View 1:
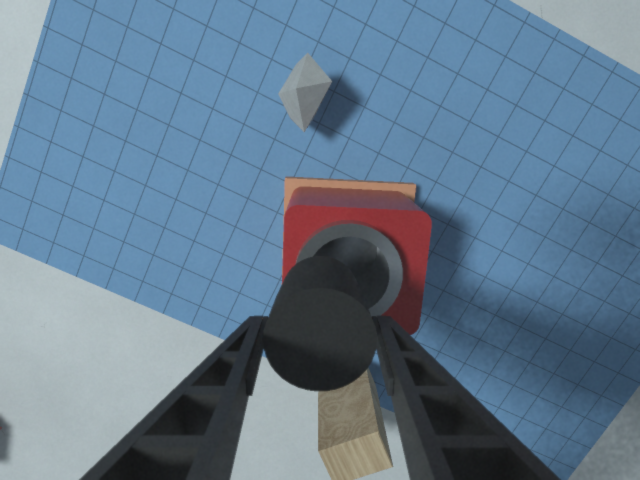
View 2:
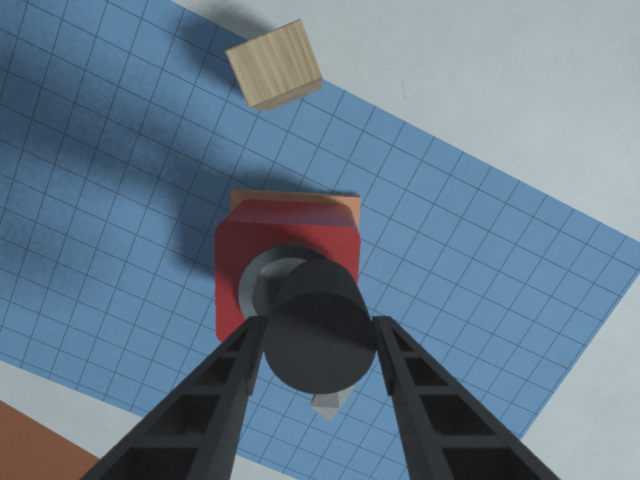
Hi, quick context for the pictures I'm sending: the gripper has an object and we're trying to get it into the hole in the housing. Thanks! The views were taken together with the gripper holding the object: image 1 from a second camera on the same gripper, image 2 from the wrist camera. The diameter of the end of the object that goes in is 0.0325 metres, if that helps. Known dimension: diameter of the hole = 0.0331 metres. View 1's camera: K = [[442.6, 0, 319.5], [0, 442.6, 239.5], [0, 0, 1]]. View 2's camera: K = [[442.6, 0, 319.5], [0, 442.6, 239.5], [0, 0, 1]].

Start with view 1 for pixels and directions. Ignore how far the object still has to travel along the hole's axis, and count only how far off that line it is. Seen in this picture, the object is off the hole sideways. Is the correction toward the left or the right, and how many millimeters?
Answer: Toward the right, 11.8 mm
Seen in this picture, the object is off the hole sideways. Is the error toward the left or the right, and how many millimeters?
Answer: Toward the left, 11.8 mm
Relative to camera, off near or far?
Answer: Far
